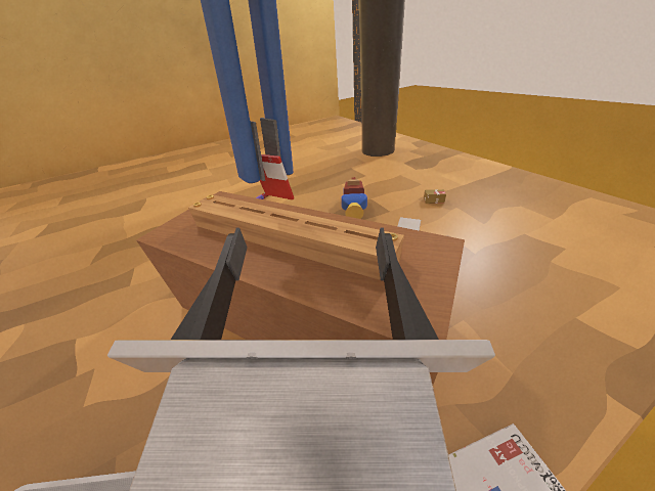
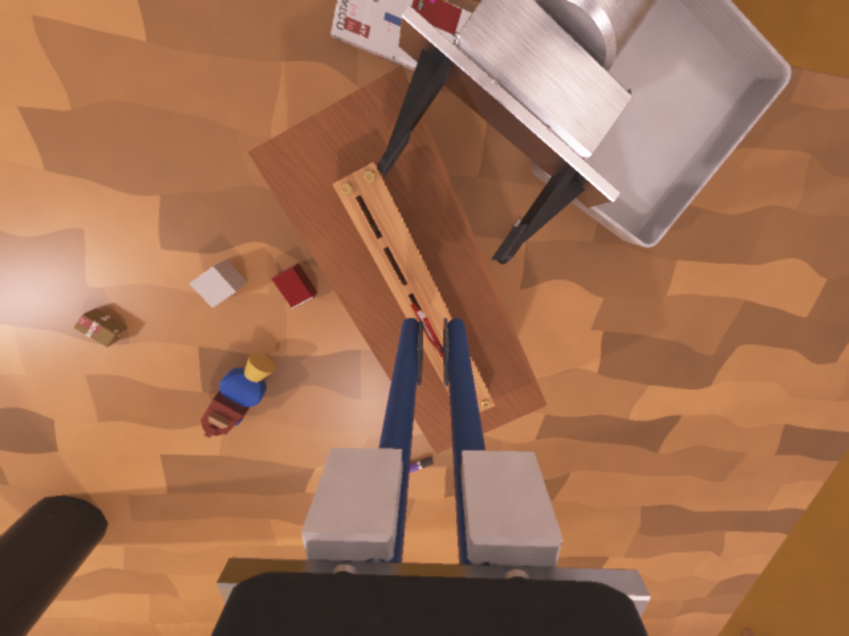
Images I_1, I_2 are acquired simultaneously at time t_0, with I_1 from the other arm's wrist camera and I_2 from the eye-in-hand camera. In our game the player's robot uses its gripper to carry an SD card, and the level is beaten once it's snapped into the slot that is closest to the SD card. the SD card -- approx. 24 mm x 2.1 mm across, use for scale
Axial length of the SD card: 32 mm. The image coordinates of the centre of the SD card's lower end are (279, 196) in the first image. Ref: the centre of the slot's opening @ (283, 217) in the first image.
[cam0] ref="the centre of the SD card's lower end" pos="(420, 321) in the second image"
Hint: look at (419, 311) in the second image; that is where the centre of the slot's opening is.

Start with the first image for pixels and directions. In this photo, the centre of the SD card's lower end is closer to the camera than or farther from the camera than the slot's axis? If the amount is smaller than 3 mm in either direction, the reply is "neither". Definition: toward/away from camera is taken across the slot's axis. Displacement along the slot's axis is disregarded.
neither
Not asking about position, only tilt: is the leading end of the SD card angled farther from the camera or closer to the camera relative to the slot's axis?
farther
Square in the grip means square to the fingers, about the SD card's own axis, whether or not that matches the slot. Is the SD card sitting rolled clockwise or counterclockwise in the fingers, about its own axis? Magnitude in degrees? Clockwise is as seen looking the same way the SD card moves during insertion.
counterclockwise, 26°
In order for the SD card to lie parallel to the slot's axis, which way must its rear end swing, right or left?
right
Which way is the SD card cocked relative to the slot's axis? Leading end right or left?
right
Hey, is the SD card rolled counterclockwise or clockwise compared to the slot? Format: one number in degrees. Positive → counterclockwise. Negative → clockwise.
-1
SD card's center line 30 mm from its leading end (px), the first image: (264, 158)
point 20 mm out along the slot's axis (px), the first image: (278, 192)
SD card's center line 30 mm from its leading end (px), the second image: (435, 338)
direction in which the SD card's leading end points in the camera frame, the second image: [-0.25, -0.28, 0.93]
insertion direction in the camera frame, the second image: [-0.08, -0.37, 0.92]
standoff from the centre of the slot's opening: 1.7 cm
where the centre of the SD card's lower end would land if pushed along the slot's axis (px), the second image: (418, 310)
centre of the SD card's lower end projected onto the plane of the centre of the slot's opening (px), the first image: (284, 217)
